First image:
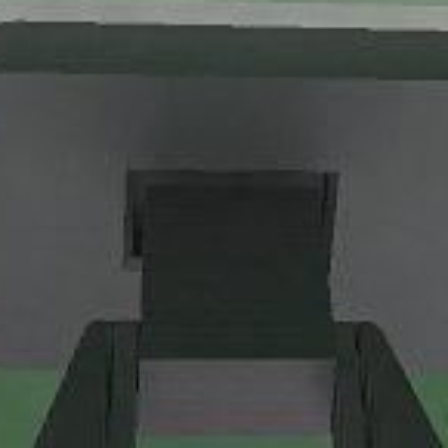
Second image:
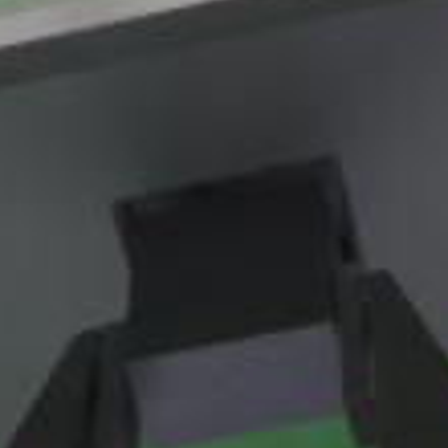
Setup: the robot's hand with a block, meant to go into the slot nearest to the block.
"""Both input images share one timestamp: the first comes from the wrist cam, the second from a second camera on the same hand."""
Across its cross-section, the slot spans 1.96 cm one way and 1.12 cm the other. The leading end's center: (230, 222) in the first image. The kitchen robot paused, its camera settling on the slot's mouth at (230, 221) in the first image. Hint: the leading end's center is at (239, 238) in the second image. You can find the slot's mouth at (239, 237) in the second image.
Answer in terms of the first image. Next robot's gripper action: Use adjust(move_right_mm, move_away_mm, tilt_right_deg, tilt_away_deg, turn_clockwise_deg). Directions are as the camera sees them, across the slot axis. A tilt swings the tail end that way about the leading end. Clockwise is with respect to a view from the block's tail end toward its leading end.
adjust(0.0, 0.0, 0, 0, 0)
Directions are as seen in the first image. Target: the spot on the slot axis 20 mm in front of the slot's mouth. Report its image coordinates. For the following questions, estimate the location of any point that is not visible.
(234, 370)
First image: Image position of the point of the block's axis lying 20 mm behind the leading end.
(235, 371)
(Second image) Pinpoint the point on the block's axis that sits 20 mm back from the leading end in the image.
(240, 365)
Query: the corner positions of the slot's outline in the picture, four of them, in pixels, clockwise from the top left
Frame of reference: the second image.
(120, 208), (329, 163), (355, 266), (151, 308)
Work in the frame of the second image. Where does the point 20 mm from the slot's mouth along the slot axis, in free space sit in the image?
(240, 364)
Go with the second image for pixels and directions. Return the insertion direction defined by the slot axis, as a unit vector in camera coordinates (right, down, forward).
[-0.01, -0.44, 0.90]
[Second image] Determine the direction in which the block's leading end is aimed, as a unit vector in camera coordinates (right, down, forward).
[-0.01, -0.44, 0.90]
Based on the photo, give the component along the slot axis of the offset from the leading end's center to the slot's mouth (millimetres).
0.1 mm
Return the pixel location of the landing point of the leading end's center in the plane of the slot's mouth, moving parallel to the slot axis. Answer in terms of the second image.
(239, 237)
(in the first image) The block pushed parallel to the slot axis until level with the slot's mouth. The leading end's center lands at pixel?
(230, 221)
